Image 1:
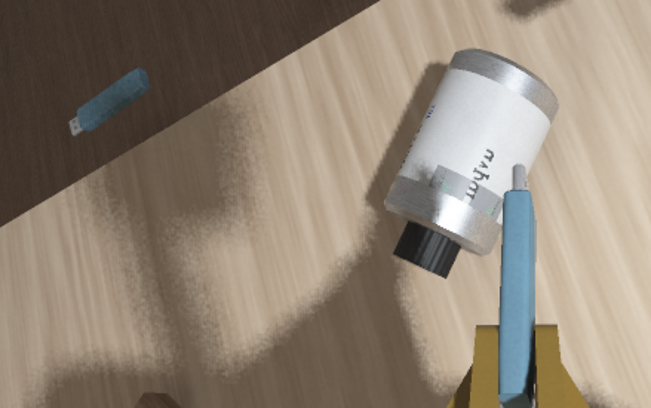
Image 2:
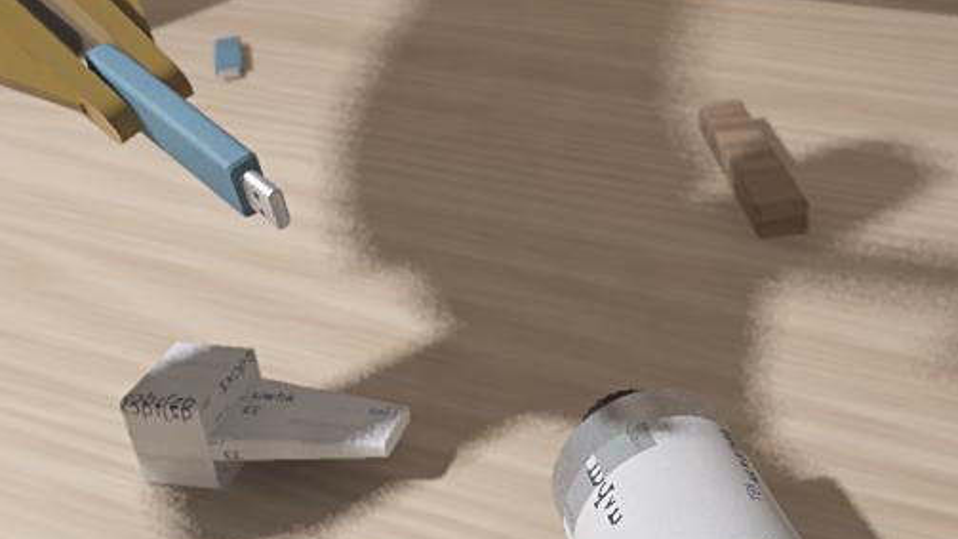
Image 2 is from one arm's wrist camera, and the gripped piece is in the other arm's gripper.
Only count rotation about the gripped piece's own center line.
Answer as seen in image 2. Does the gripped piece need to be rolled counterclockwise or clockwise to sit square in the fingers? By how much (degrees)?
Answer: 6° counterclockwise

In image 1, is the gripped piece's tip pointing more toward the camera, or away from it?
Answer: Away
